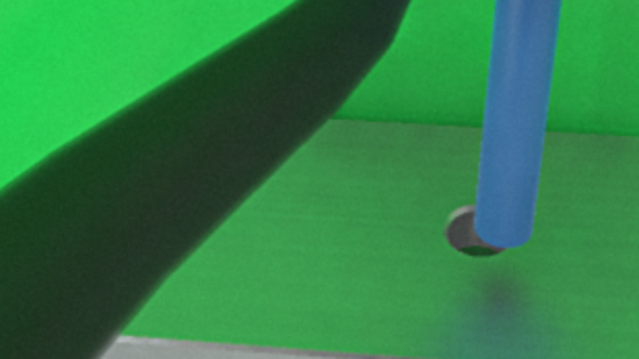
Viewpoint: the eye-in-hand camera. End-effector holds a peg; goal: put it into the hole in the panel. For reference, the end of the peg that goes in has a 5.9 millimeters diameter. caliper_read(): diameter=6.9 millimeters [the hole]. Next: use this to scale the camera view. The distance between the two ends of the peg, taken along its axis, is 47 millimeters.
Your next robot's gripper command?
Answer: Swing the peg's tail end 2 degrees left and 3 degrees closer to the camera, pivoting on its leading end. Shift the peg 0.25 cm left and 0.45 cm farther from the camera. Then slide it straight in.
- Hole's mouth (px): (479, 230)
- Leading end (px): (503, 227)
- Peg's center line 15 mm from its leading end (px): (517, 102)
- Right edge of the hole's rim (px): (511, 232)
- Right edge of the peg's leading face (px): (532, 230)
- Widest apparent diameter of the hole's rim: 64 px
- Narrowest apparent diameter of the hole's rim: 46 px
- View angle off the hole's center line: 46 degrees
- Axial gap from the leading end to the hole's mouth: 0.50 cm
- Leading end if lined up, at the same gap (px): (480, 194)
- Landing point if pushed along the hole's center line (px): (500, 263)
